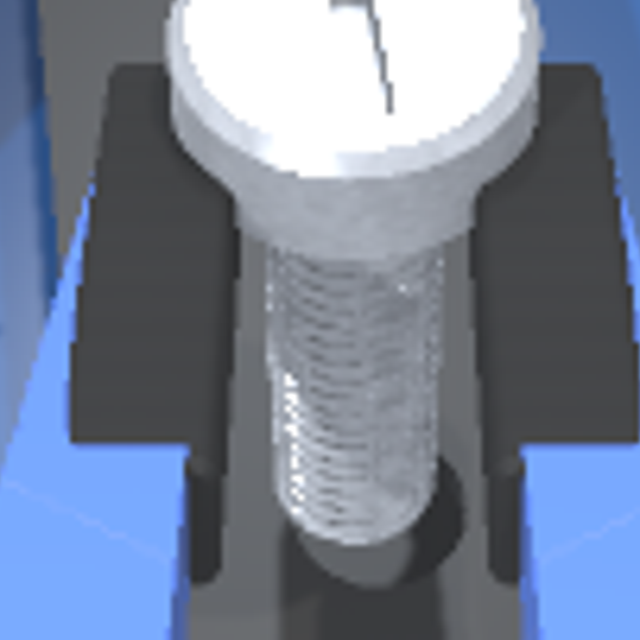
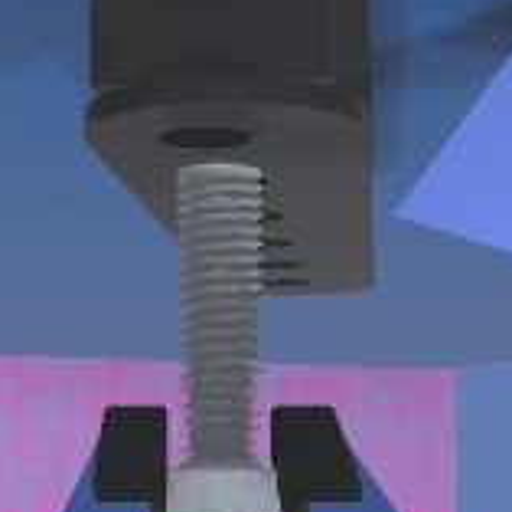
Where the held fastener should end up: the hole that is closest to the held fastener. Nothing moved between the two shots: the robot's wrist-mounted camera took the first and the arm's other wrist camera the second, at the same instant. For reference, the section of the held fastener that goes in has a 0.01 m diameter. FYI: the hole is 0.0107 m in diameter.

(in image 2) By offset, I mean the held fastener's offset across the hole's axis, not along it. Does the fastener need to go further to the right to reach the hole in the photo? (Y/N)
N

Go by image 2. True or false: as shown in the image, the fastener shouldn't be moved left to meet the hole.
False

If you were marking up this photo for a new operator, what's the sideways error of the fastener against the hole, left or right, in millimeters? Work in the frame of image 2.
Right, 1.5 mm
